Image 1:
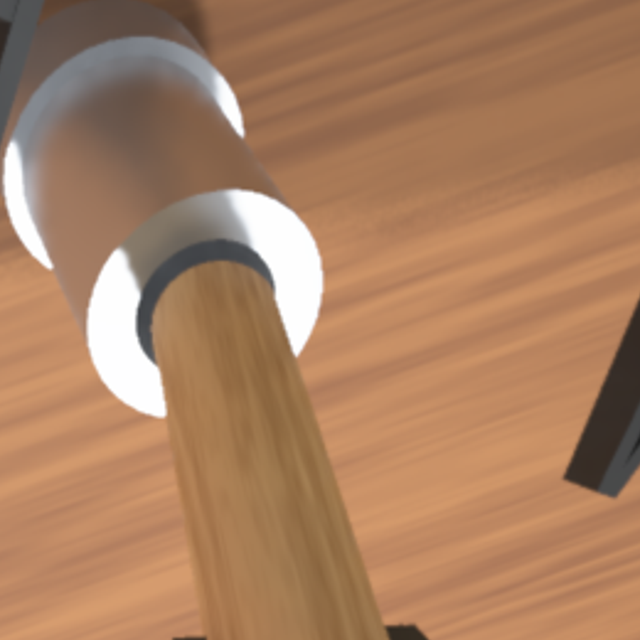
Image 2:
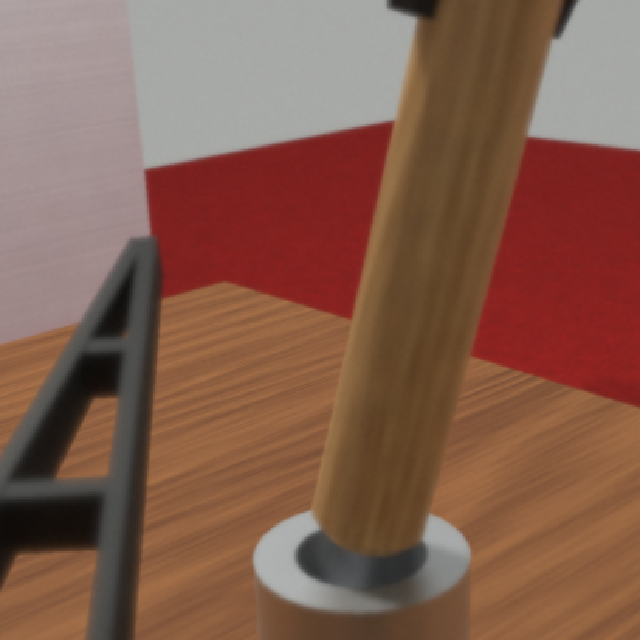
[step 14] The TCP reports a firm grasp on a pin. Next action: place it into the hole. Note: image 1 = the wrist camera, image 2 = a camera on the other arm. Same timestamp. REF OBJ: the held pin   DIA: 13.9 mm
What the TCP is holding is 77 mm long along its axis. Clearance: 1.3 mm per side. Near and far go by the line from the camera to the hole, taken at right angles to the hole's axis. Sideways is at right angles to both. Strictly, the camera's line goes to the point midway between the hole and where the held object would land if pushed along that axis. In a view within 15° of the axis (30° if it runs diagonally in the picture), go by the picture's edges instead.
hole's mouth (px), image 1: [205, 311]
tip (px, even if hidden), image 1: [214, 317]
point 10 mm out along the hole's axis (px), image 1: [233, 359]
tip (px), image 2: [364, 534]
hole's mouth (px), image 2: [361, 553]
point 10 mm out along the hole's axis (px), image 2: [358, 480]
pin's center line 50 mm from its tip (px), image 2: [461, 125]
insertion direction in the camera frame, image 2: [0.05, 0.92, 0.38]
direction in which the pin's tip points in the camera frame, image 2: [-0.18, 0.91, 0.38]
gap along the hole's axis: 3.0 mm
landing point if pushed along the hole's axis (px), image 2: [365, 556]
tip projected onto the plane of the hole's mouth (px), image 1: [206, 303]

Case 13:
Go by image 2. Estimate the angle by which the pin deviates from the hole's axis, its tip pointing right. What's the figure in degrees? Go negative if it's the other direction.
-13

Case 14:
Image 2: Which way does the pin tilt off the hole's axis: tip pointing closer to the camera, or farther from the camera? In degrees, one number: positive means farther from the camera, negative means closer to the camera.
0

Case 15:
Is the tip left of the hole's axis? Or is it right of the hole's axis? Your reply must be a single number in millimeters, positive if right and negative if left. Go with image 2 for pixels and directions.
+0.5

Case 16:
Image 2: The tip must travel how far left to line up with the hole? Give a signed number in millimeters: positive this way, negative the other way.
+0.5

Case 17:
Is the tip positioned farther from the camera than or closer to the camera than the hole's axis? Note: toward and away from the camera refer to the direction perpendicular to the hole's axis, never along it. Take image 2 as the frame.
closer

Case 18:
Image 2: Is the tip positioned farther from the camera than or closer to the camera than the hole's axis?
closer

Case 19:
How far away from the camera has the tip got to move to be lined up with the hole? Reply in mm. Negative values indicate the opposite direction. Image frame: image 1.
+0.8

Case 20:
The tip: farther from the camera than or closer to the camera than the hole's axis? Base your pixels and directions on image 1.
closer
